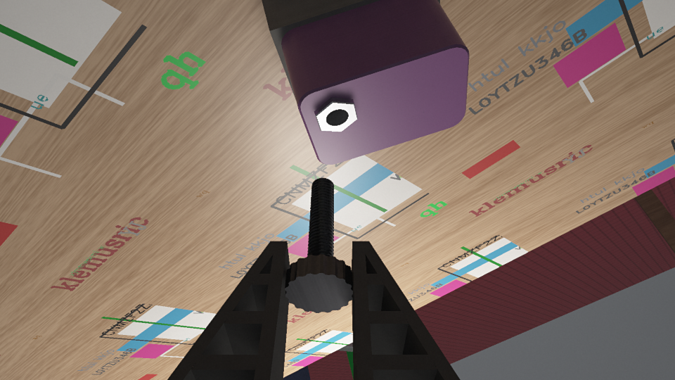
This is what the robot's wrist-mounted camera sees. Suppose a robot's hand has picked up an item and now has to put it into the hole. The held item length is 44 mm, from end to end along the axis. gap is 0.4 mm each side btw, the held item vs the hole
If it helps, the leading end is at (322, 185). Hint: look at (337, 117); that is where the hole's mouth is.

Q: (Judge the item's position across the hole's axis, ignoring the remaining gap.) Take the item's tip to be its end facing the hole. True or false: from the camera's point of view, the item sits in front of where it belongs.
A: False
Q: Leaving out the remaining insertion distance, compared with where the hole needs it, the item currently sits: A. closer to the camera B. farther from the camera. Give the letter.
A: B
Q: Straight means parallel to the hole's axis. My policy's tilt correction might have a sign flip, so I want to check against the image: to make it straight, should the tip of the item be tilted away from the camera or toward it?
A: The tip should be tilted toward the camera.
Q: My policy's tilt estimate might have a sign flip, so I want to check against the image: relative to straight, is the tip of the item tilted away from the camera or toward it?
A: The tip is tilted away from the camera.
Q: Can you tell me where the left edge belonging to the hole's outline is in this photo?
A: (325, 121)
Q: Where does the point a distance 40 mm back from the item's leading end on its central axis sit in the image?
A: (319, 281)
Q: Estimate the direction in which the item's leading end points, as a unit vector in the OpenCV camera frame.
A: [0.00, -0.68, 0.73]
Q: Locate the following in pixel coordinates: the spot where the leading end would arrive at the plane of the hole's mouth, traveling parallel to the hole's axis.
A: (308, 132)
